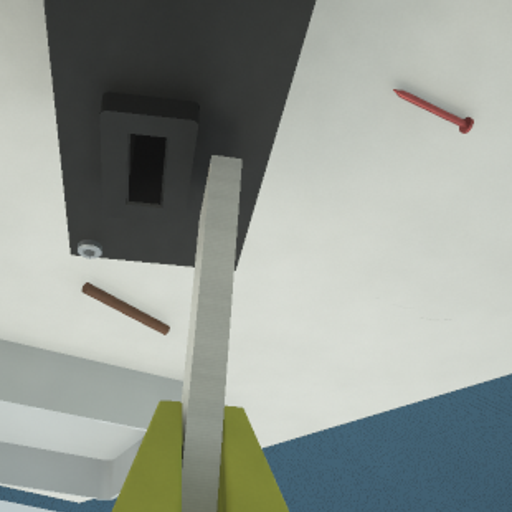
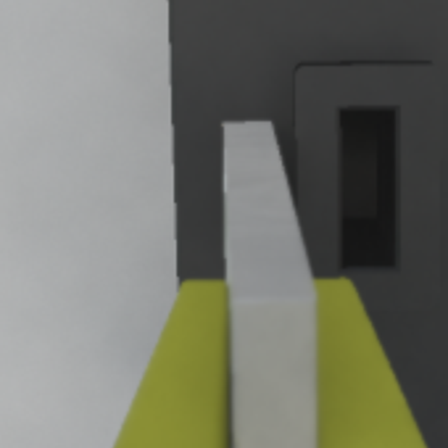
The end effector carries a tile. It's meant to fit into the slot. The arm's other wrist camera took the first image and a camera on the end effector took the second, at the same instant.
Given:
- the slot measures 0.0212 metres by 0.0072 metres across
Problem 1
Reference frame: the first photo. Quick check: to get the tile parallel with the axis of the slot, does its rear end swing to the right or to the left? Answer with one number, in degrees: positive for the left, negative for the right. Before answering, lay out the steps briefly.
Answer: Tip at (219, 189)
50 mm back along its center line: (200, 407)
If it were straight, that would be at (209, 410)
The difference has a component of 9.5 px to the left
At about 5.46 px/mm, that's 9.5 / 5.46 = 1.7 mm
Its rear end leans asin(1.7 / 50) = 2° that way, so its tip points to the right
=> -2

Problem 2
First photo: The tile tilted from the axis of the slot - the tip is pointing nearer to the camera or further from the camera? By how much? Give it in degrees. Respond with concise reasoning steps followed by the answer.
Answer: Tip at (219, 189)
50 mm back along its center line: (200, 407)
If it were straight, that would be at (209, 410)
The difference has a component of 1.9 px nearer to the camera
At about 2.0 px/mm, that's 1.9 / 2.0 = 1.0 mm
Its rear end leans asin(1.0 / 50) = 1° that way, so its tip points further from the camera
=> 1 degree further
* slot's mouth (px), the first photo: (146, 173)
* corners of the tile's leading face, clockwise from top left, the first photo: (211, 153), (242, 158), (226, 220), (199, 217)
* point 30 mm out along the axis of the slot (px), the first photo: (134, 296)
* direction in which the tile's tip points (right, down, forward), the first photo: [0.09, -0.91, 0.40]
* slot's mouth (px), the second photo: (368, 190)
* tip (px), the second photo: (248, 198)
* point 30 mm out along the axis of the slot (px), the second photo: (389, 243)
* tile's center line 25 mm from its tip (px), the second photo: (254, 247)
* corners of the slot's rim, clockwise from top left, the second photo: (340, 110), (396, 109), (396, 268), (341, 269)
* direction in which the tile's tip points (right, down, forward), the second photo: [-0.02, -0.26, 0.96]
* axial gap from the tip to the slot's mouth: 2.4 mm
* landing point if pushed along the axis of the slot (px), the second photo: (248, 194)
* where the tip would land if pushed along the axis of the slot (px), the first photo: (220, 180)
